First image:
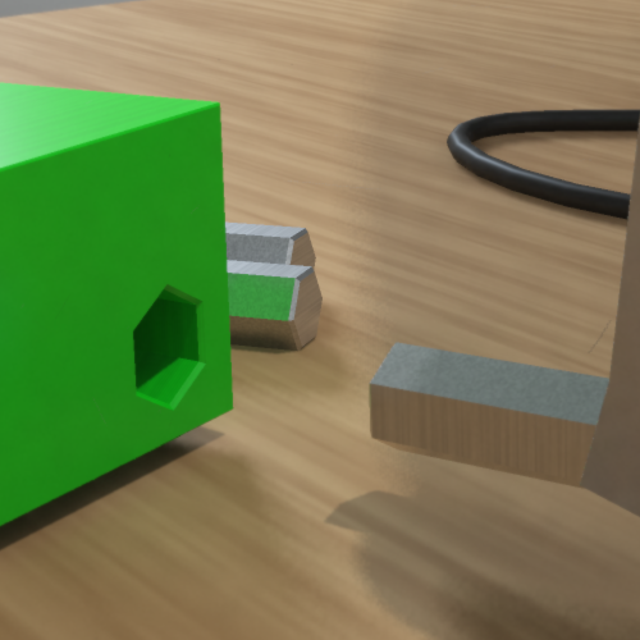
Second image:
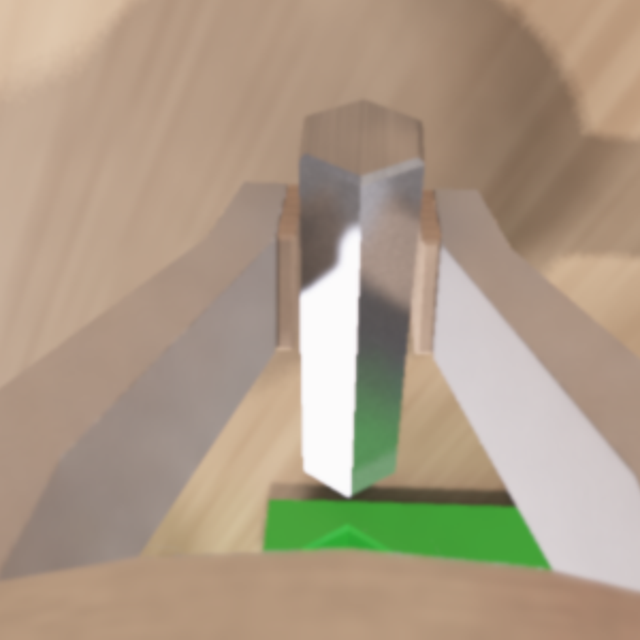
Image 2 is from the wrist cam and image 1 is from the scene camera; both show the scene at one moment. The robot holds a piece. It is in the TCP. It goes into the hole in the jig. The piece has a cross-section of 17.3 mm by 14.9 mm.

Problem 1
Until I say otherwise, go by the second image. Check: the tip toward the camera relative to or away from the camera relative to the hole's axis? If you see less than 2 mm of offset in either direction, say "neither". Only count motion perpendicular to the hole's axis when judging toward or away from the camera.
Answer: neither
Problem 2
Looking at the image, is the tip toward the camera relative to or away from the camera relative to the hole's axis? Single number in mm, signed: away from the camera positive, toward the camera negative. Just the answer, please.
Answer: 0.9
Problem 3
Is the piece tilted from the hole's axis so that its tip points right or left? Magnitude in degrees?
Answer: 0 degrees
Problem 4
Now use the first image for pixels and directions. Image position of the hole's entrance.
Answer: [170, 347]
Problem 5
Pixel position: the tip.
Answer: [392, 395]
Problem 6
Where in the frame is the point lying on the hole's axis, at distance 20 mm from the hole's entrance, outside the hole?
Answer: [270, 366]
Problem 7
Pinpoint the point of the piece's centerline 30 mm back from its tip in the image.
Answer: [574, 429]
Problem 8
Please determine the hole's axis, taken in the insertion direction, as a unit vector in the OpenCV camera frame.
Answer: [-0.78, -0.11, 0.62]
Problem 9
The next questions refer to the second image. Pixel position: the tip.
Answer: [351, 450]
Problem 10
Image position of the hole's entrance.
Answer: [346, 577]
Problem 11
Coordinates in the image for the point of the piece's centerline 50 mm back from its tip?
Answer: [359, 236]
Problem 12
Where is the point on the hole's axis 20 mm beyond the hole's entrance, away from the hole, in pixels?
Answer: [348, 525]
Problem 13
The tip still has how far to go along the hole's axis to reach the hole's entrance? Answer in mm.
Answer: 42.6 mm
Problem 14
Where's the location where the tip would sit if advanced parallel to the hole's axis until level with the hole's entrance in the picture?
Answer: [346, 572]
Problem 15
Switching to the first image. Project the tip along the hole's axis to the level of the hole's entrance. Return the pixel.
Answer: [170, 353]
